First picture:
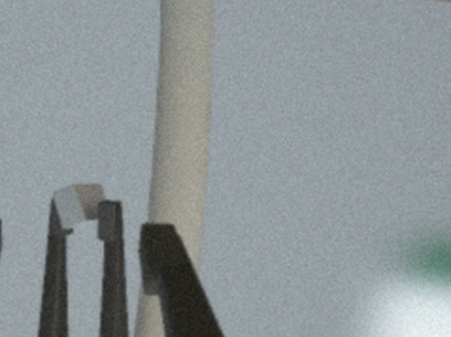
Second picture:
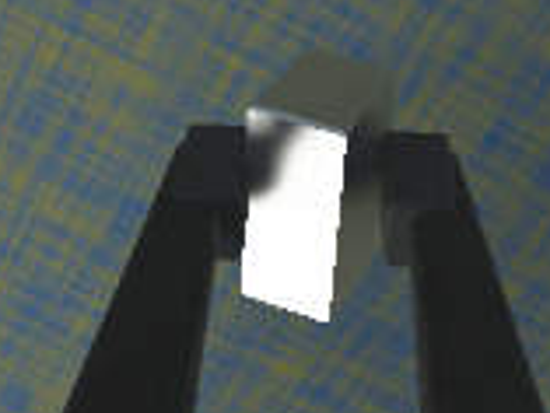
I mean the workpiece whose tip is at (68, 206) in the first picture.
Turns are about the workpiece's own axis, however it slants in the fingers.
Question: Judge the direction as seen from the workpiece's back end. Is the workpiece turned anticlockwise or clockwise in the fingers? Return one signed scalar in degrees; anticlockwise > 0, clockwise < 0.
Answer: -23
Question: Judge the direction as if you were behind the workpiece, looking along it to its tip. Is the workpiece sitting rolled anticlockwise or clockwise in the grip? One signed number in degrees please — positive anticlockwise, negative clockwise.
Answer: -23
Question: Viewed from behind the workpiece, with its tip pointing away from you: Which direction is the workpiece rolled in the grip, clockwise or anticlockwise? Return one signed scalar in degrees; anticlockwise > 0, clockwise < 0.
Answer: -23
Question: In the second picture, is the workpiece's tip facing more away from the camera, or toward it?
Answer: away
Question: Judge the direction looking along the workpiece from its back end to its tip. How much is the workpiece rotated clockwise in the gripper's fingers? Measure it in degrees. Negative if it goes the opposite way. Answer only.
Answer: 23
